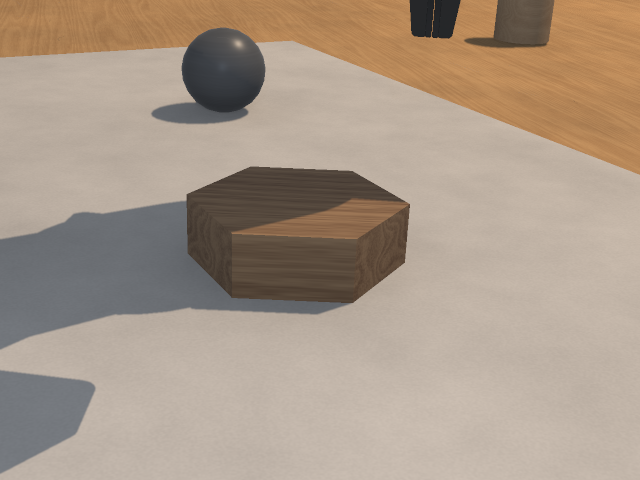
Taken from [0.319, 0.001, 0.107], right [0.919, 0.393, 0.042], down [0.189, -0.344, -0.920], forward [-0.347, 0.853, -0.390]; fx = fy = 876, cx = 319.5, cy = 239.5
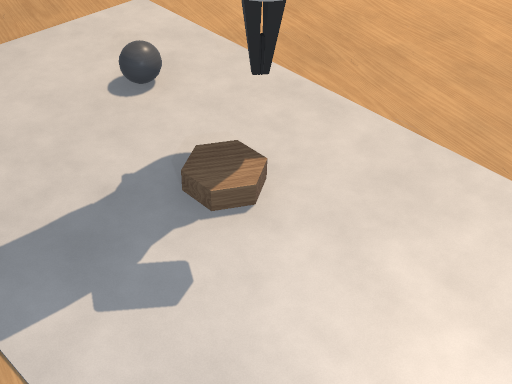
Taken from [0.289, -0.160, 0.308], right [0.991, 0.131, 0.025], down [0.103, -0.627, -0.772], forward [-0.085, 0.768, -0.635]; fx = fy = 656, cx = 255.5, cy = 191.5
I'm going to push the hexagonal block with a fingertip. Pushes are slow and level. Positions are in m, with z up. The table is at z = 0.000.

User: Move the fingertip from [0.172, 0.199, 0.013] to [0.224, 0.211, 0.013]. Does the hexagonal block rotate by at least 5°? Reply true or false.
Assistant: true
